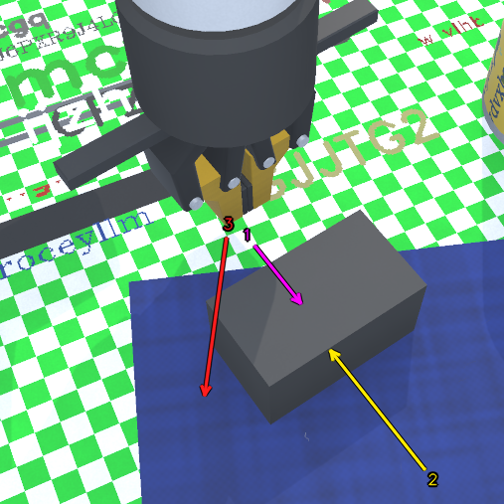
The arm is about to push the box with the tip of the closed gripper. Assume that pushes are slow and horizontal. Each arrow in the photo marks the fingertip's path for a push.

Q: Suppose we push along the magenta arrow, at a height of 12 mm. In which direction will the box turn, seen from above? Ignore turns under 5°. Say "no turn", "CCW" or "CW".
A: no turn
